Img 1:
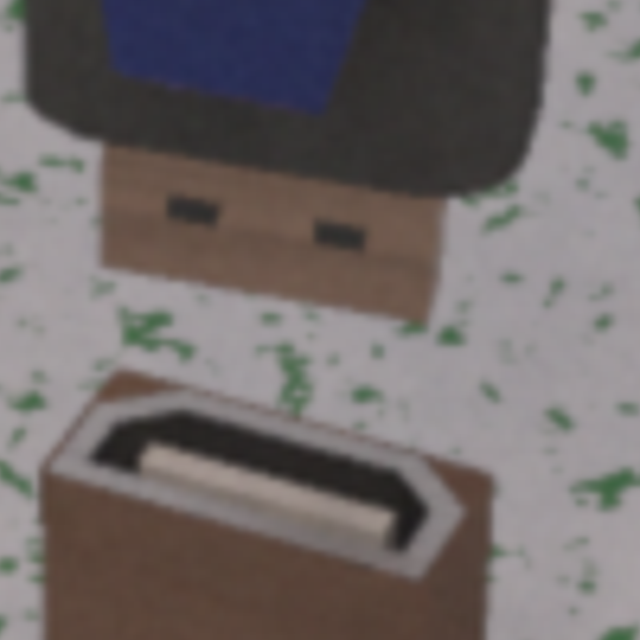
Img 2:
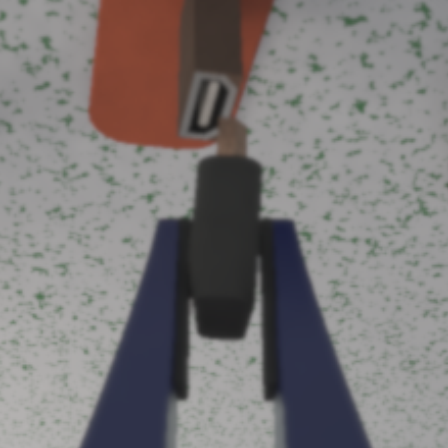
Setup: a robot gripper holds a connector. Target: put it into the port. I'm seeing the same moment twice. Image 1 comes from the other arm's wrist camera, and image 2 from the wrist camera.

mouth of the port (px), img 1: [266, 473]
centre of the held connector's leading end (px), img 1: [273, 265]
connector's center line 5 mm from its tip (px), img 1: [278, 175]
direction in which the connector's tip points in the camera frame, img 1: [0.01, 0.72, 0.69]
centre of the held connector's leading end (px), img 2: [233, 142]
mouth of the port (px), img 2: [208, 108]
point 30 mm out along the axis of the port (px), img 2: [209, 265]
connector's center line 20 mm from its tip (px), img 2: [225, 252]
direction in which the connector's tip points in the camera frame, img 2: [0.08, -0.82, 0.56]
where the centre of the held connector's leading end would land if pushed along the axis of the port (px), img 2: [232, 105]
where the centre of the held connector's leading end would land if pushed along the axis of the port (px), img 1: [270, 415]
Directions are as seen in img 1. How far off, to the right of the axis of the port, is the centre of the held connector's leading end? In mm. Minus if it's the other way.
0.1
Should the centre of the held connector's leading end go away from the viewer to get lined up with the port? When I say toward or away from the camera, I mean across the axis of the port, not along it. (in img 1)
no
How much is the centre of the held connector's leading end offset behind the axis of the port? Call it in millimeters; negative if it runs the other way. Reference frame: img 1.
4.0
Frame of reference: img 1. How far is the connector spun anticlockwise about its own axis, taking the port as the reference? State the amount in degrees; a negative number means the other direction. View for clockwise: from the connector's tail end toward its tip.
11.4
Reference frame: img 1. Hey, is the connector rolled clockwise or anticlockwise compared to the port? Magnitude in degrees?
11.4° anticlockwise
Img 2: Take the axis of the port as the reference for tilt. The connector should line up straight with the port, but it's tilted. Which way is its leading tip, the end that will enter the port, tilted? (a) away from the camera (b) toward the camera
b
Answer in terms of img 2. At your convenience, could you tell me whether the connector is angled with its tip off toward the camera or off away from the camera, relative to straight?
Toward
